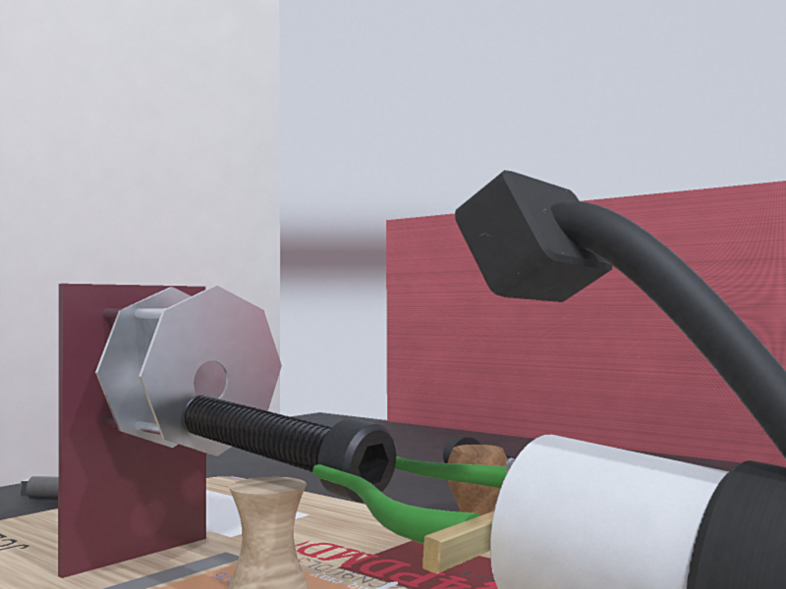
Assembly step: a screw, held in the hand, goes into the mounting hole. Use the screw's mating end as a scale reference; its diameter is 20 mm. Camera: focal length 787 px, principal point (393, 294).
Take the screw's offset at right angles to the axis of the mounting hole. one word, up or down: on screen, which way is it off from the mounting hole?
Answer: down
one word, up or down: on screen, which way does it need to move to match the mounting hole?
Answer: up
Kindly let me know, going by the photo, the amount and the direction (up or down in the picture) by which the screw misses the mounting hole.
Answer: Down, 16.5 mm
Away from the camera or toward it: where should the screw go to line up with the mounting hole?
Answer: Away from it
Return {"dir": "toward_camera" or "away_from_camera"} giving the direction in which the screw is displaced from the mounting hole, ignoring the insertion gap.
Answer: {"dir": "toward_camera"}
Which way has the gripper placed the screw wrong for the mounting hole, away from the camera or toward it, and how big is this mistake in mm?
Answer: Toward the camera, 5.6 mm.
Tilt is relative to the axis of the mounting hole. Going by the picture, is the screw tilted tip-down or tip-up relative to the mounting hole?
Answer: tip-up
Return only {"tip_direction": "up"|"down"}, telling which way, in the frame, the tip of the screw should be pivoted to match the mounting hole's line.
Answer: {"tip_direction": "down"}
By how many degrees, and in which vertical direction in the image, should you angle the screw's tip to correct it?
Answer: 5° down
